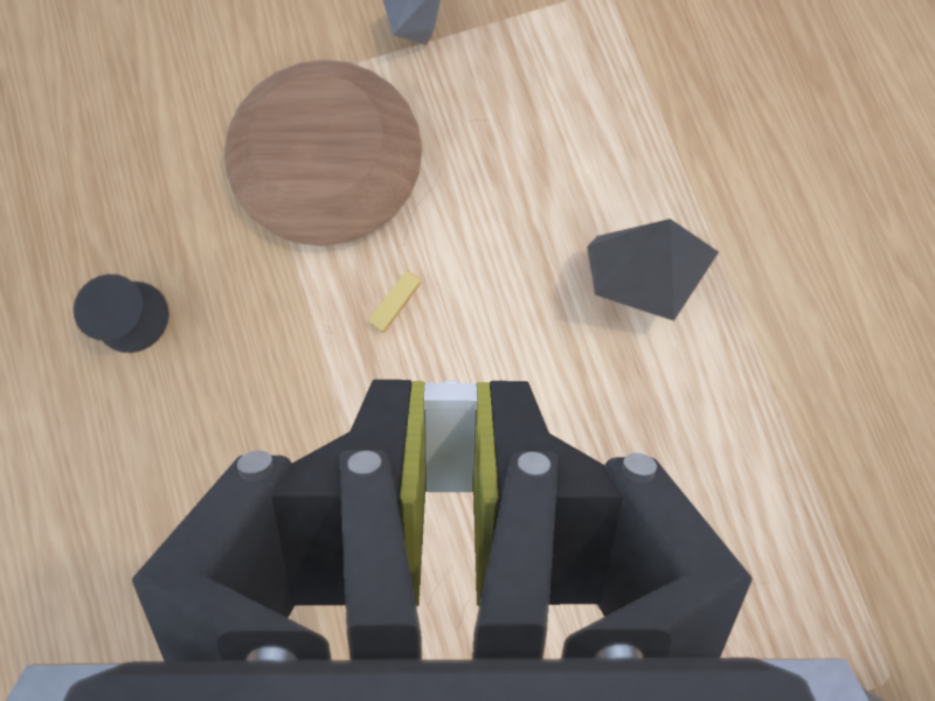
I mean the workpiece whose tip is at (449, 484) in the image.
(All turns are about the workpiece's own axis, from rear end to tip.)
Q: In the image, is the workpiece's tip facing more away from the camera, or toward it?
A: Away
